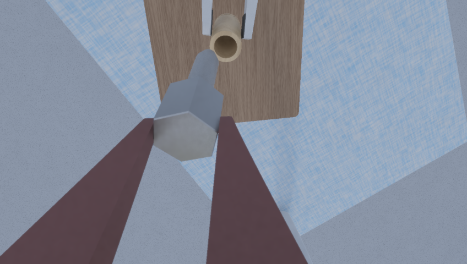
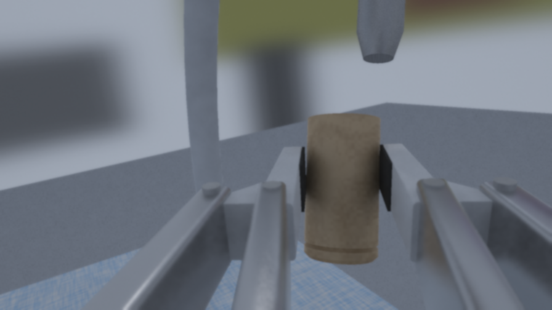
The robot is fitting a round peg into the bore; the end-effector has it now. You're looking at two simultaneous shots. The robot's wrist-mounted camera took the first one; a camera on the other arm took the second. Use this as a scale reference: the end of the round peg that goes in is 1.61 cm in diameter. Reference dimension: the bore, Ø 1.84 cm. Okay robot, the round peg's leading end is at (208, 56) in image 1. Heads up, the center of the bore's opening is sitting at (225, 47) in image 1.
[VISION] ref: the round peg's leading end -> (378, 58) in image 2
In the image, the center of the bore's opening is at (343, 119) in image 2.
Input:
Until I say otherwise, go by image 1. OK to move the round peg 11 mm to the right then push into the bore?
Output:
No. Tilt the round peg's back end 2° to the right, pivoting on its leading end. Then make that move, and push it straight in.
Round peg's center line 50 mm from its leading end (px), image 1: (197, 94)
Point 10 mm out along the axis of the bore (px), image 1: (225, 52)
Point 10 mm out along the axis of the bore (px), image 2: (344, 91)
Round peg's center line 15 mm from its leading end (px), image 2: (380, 17)
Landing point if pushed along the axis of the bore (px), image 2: (377, 119)
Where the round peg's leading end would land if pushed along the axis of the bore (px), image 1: (211, 44)
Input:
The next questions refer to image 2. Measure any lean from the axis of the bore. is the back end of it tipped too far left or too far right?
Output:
right
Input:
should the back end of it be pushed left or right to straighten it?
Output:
left
